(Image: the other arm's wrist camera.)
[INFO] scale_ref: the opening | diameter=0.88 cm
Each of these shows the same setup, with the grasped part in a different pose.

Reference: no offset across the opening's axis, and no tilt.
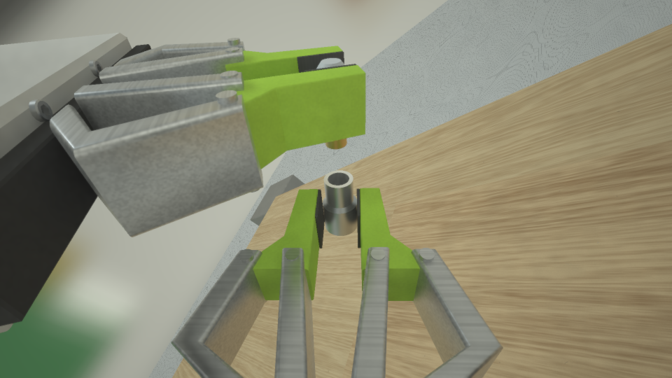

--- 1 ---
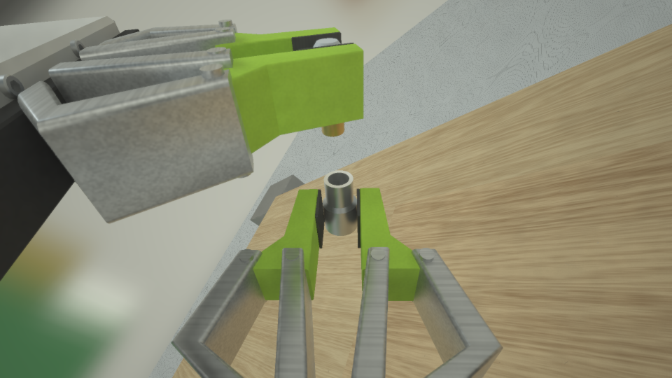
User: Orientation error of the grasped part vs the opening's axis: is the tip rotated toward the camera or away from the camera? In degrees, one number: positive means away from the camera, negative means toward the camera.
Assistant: 0
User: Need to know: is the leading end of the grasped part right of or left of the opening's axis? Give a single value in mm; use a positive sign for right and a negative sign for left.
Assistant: -1
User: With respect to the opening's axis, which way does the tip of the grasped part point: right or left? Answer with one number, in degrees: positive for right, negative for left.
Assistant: 0
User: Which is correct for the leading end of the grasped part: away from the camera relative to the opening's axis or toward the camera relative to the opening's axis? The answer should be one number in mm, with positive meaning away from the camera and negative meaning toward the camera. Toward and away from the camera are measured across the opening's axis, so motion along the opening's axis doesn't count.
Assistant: -2
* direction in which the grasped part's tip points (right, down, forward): [0.06, 0.78, 0.62]

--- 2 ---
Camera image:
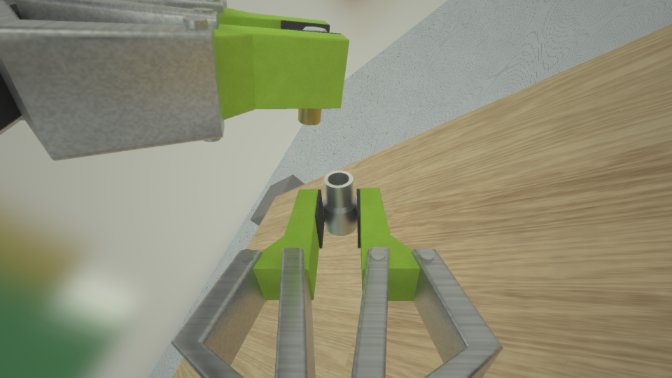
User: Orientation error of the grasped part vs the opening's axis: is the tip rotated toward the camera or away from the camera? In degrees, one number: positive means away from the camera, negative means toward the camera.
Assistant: -2
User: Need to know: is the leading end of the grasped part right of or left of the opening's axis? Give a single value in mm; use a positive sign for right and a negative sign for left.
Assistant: -9
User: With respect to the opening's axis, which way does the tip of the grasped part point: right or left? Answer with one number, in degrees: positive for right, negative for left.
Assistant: -10
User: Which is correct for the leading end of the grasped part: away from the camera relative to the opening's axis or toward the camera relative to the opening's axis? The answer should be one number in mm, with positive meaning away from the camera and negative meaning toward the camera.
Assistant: +2
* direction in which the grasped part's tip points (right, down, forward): [-0.11, 0.81, 0.58]

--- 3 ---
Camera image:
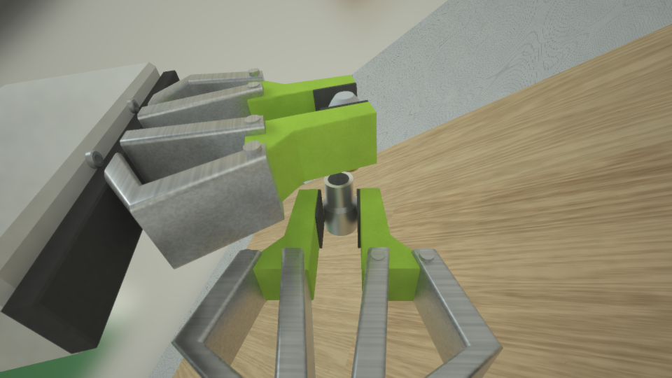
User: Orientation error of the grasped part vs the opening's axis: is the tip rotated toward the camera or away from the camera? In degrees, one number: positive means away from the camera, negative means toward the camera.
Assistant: +2
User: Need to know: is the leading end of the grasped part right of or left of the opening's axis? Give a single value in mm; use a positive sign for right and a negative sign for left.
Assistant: +5
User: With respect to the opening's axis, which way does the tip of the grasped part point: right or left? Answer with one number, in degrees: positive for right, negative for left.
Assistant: +2
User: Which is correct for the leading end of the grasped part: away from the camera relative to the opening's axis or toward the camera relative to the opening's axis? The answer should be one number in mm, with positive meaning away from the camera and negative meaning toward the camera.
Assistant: +1
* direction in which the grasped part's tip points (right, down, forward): [0.09, 0.75, 0.65]

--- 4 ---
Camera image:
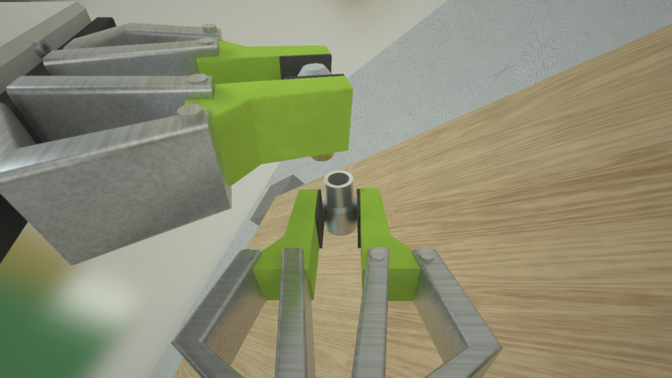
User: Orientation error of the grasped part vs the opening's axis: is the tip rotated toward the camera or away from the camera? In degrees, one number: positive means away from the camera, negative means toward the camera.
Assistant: 0
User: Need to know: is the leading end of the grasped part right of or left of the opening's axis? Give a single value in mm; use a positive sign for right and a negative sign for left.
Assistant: -5
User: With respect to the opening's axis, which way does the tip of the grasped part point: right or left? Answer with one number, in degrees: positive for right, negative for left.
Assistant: 0
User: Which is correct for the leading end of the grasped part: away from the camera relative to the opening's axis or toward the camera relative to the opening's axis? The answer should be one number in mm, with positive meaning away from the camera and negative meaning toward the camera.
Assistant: -9
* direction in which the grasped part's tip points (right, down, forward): [0.06, 0.78, 0.62]

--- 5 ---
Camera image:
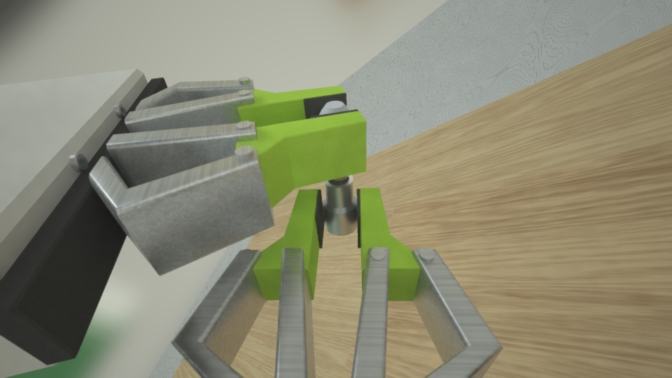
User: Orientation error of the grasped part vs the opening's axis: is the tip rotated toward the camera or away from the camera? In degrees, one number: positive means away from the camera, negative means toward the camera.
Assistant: 0
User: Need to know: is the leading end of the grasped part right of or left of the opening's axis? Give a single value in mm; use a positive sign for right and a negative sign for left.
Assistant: 0
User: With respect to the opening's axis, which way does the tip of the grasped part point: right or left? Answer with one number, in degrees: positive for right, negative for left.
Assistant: 0
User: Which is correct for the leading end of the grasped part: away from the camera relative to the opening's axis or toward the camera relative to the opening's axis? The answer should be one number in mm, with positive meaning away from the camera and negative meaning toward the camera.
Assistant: 0
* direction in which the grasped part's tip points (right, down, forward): [0.06, 0.78, 0.62]
